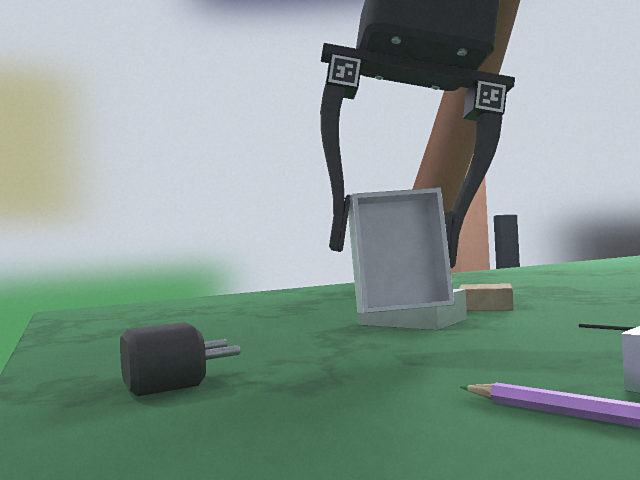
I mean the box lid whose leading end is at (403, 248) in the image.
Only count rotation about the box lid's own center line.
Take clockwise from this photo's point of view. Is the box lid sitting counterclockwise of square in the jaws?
yes
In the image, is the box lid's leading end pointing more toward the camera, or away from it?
toward
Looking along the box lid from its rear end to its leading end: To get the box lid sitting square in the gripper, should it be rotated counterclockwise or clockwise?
counterclockwise
